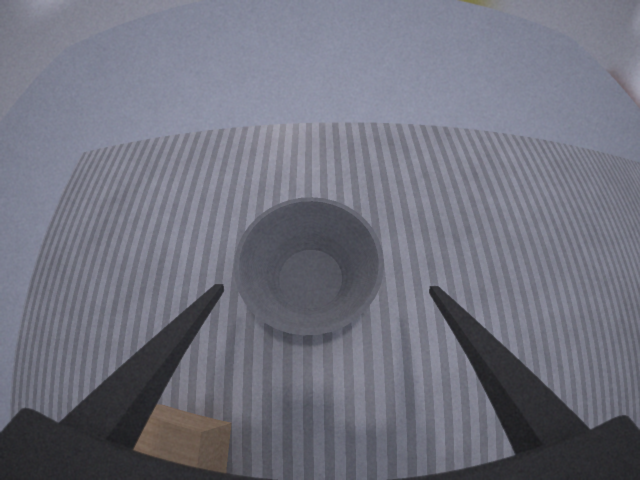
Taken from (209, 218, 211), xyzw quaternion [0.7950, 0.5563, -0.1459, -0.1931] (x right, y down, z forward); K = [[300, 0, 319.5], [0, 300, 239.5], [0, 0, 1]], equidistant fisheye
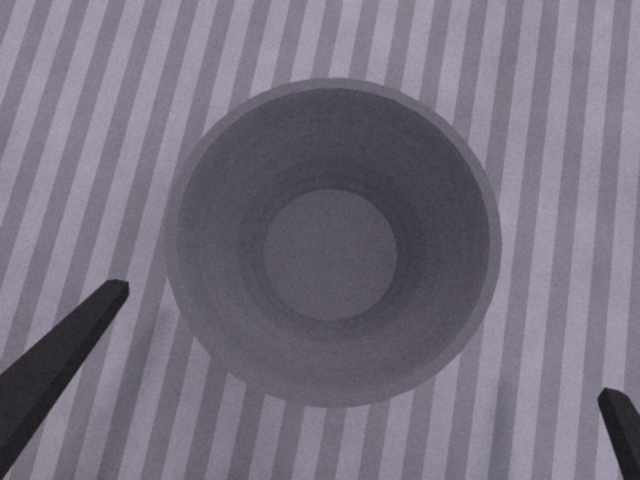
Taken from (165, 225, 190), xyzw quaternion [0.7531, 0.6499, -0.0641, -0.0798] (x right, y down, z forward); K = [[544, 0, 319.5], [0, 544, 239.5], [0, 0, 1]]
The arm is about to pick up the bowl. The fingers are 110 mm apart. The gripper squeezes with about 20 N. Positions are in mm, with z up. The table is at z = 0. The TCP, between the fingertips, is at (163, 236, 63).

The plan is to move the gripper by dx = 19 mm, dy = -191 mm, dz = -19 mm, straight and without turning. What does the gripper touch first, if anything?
The cube
